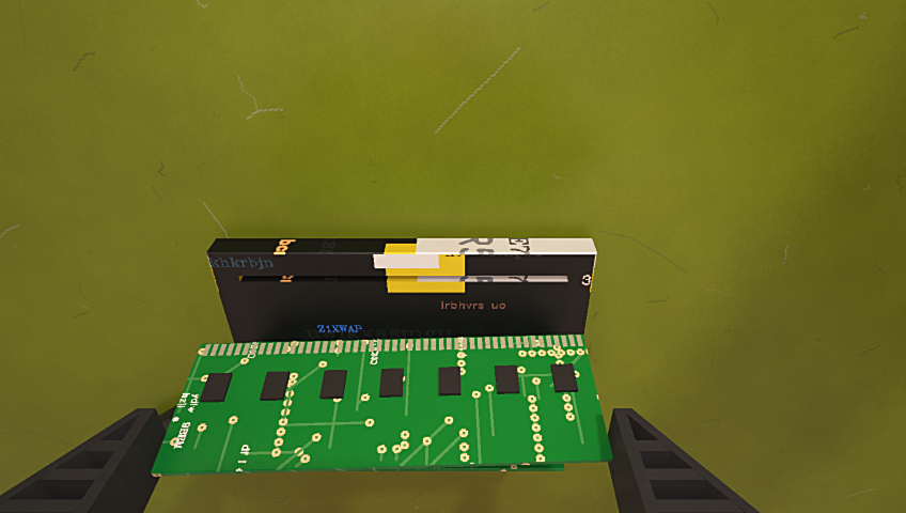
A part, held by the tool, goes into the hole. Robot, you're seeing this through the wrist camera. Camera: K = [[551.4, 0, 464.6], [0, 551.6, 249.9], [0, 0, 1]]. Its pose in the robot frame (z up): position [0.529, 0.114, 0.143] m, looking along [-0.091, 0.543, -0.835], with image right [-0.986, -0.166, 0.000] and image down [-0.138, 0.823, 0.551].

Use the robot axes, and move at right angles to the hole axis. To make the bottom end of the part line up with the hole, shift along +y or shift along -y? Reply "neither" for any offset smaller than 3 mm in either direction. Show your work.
Move right ≈ 0.0 mm, along [-1.00, 0.02, 0.00]
Move to the far side ≈ -0.1 mm, along [0.02, 1.00, 0.00]
y: 0.0 × 0.02 + -0.1 × 1.0 = -0.1 mm
Answer: neither
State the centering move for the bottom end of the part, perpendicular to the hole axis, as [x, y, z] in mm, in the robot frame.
[0.0, -0.1, 0.0]
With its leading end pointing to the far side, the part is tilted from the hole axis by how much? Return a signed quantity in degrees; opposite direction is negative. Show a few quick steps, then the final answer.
If it were straight, the part would be seen about 43° from end-on
It's seen about 52° from end-on
Its back end leans 52 - 43 = 9° to the far side, so its leading end points to the near side
Answer: -9
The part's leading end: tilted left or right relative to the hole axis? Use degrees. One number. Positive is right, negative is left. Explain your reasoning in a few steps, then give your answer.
Leading end at [394, 340]
30 mm back along its center line: [386, 448]
If it were straight, that would be at [379, 435]
The difference has a component of 8.7 px right
At about 4.58 px/mm, that's 8.7 / 4.58 = 1.9 mm
Its back end leans asin(1.9 / 30) = 4° that way, so its leading end points left
Answer: -4
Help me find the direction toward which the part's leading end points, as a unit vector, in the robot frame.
[0.06, -0.16, -0.99]
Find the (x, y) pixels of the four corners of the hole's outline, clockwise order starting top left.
[245, 275], [561, 275], [560, 281], [247, 281]
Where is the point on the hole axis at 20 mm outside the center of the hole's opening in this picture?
[397, 322]
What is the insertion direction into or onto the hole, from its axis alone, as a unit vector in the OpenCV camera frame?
[0.00, -0.55, 0.83]
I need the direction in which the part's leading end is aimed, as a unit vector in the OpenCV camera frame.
[-0.03, -0.68, 0.73]
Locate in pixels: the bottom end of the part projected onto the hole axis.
[394, 340]
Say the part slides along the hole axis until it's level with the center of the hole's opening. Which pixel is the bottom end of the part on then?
[403, 278]
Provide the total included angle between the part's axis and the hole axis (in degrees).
10 degrees
